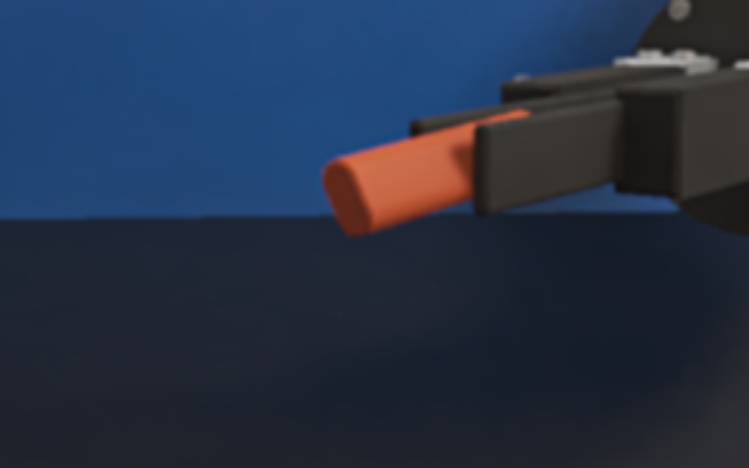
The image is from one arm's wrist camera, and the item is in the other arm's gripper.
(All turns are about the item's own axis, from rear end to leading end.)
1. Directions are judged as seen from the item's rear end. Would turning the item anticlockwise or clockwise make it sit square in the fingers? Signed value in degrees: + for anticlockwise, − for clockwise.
27
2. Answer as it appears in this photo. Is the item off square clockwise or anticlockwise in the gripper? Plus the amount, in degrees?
anticlockwise, 27°
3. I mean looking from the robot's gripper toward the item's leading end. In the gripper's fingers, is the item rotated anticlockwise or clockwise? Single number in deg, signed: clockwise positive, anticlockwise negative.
27
